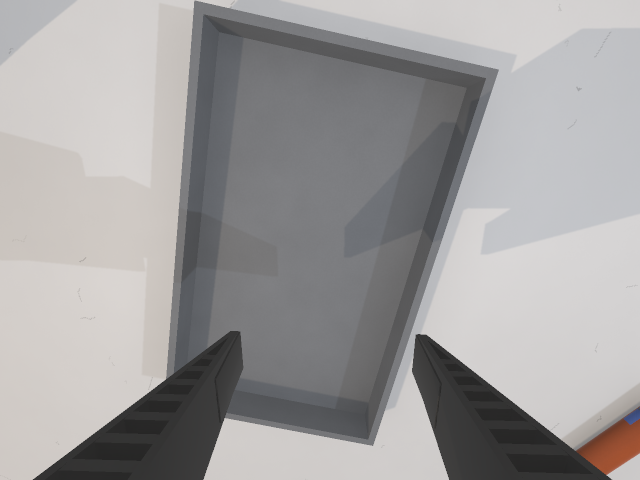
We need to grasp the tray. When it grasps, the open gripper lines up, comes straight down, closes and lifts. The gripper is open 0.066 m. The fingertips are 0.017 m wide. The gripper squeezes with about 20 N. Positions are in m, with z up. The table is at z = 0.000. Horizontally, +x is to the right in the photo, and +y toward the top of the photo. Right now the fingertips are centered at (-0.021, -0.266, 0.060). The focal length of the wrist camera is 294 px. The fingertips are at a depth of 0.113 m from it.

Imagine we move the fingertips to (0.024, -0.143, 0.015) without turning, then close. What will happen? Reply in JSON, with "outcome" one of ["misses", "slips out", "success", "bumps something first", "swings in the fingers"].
{"outcome": "bumps something first"}
